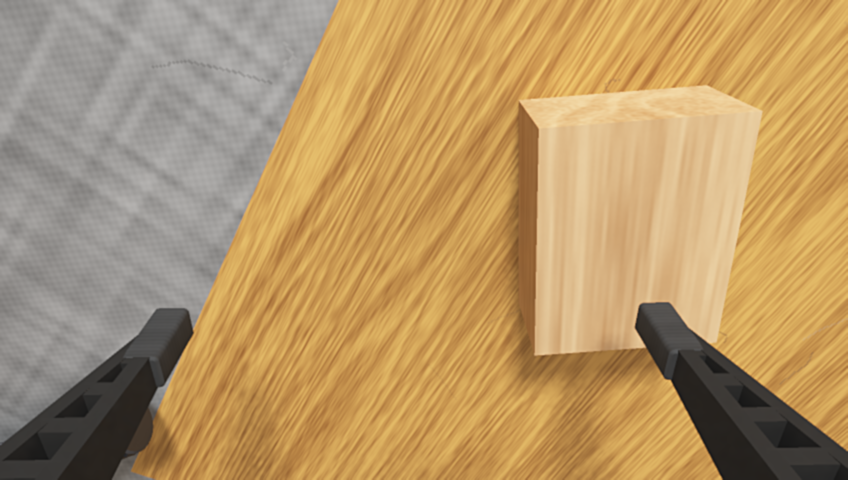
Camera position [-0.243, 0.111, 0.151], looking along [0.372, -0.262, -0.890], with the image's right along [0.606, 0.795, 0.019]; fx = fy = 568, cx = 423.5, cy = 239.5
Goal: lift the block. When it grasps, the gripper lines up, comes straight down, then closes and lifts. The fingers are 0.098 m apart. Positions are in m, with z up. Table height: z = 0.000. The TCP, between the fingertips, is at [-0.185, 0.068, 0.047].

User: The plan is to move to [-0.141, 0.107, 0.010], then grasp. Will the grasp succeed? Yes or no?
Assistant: Yes

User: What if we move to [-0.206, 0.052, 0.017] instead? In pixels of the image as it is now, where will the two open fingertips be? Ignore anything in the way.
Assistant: [131, 231] and [506, 227]

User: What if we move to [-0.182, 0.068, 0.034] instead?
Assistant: [219, 297] and [622, 292]

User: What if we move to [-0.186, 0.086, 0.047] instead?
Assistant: [250, 275] and [711, 270]

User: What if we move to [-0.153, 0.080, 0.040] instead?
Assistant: [335, 363] and [731, 358]

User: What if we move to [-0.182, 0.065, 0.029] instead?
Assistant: [220, 291] and [608, 286]
